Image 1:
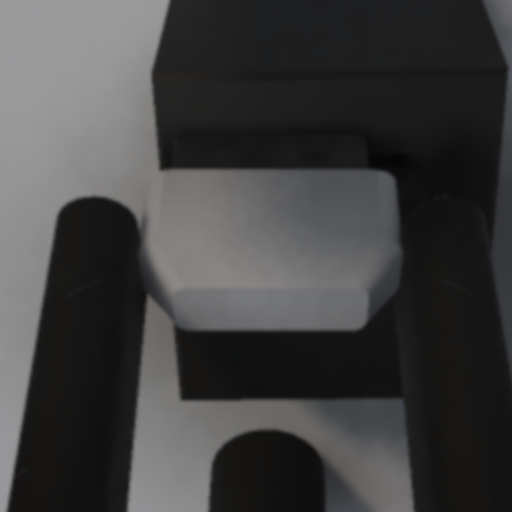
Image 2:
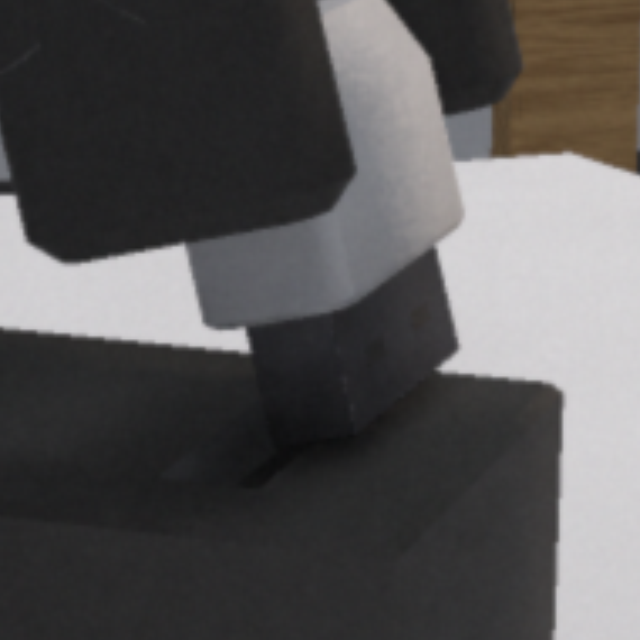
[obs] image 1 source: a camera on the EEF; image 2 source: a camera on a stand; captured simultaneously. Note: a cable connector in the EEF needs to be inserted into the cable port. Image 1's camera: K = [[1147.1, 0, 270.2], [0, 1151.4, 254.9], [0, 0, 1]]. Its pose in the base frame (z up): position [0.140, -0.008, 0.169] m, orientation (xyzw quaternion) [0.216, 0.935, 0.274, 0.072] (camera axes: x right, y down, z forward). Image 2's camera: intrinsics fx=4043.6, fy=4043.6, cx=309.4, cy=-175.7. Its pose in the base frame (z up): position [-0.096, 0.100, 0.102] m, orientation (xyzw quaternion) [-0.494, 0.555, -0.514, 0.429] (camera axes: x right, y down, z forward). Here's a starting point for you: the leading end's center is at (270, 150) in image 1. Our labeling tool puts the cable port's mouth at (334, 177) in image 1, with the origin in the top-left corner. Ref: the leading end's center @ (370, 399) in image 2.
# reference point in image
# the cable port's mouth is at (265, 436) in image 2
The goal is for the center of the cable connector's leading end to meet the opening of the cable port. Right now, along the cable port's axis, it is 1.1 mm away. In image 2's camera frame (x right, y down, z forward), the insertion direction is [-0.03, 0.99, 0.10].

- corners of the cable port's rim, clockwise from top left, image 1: (239, 156), (431, 153), (428, 198), (241, 201)
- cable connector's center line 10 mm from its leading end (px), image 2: (337, 258)
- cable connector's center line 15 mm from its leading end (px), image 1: (270, 234)
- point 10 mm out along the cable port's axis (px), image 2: (270, 290)
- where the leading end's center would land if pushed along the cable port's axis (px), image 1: (270, 146)
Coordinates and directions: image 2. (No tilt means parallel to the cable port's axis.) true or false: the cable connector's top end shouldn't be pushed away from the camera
true
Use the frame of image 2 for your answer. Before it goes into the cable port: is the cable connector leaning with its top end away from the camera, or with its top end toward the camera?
away
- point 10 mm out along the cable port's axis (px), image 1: (337, 216)
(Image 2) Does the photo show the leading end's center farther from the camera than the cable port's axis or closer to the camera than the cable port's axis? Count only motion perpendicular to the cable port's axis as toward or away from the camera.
farther
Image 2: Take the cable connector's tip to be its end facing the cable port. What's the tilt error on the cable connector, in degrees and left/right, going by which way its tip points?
15° right
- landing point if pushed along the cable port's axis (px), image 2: (370, 415)
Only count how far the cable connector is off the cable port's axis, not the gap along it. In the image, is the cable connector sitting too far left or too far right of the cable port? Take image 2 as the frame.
Right
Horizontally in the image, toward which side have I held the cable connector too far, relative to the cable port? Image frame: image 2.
The right.
